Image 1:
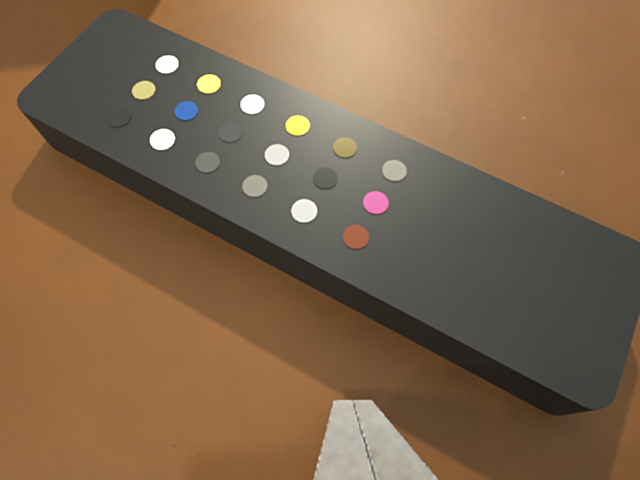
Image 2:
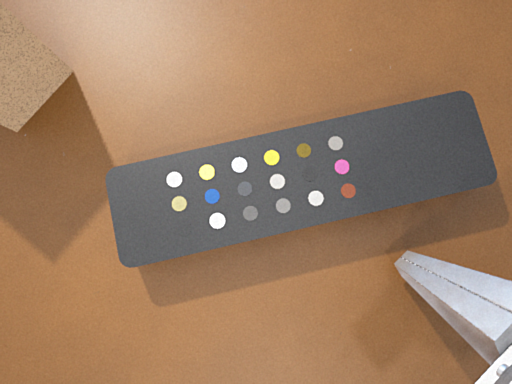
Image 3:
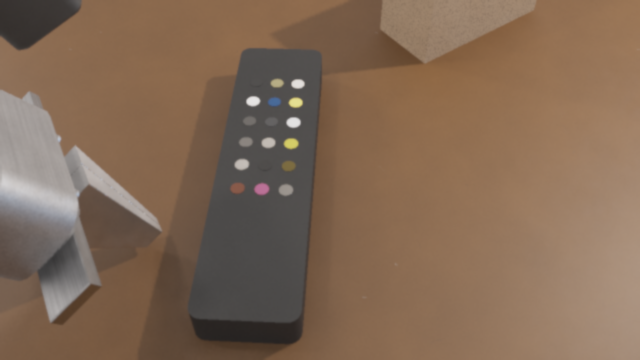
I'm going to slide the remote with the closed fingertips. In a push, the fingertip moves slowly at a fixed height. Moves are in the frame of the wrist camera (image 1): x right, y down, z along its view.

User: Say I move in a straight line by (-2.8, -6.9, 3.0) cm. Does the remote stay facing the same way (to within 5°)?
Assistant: No.

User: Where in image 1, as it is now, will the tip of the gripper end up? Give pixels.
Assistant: (257, 164)

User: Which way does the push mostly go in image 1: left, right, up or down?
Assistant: up

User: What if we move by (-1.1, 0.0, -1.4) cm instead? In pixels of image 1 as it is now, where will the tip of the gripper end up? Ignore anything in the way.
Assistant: (309, 439)
